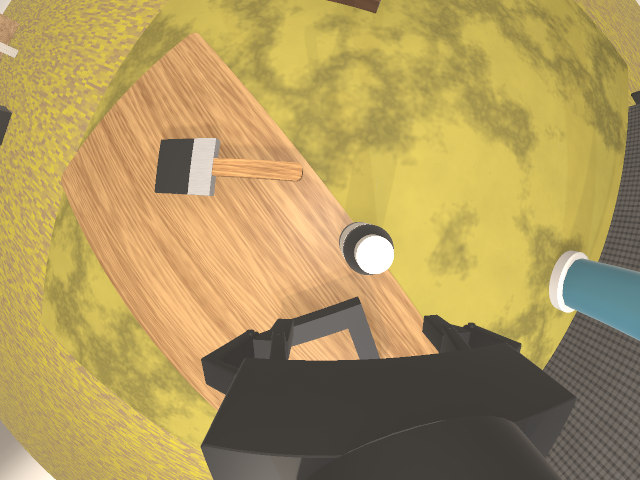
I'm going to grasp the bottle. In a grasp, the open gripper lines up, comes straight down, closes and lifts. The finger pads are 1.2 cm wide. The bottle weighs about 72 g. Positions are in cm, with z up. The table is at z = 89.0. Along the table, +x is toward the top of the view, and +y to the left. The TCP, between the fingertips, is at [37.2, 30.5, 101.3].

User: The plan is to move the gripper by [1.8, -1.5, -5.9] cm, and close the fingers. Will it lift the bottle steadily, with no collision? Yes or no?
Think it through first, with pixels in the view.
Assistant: Open fingertips: [318, 277] and [416, 275]
Their height above the table: 6.4 cm
Way in: clear.
The fingers overlap it by 0.5 cm from their tips.
They meet a corner or a slope.
That's too steep for friction to hold.
Answer: No
